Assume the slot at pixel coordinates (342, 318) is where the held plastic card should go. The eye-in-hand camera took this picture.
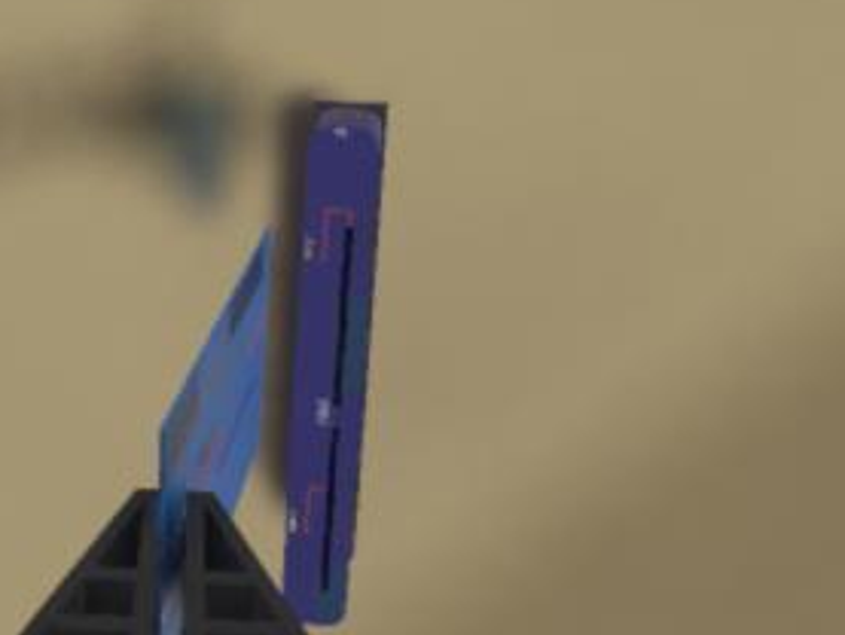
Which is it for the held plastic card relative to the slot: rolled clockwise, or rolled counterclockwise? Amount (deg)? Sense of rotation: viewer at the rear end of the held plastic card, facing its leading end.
Clockwise, 1°
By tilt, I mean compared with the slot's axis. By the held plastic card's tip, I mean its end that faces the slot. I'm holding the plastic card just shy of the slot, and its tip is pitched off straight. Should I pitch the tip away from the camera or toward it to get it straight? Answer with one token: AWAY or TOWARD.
AWAY
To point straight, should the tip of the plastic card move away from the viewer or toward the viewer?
away
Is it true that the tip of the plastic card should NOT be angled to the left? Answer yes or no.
no
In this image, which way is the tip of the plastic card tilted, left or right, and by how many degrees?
Right, 2 degrees
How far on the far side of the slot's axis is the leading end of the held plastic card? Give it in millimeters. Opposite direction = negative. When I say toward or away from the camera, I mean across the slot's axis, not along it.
-14.8
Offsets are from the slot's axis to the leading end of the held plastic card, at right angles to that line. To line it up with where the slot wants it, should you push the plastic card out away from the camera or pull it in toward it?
Push out
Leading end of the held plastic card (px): (263, 337)
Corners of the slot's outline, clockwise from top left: (344, 227), (352, 228), (340, 406), (332, 405)
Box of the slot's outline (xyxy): [332, 227, 352, 406]
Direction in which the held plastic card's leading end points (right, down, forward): [0.23, -0.31, 0.92]
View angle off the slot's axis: 19°
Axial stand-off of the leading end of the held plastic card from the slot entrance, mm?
Can't tell exactly at this size: about 42 to 73 mm. A closer look would help.
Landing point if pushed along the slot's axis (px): (291, 257)
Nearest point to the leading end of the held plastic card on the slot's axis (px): (329, 416)
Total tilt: 7°
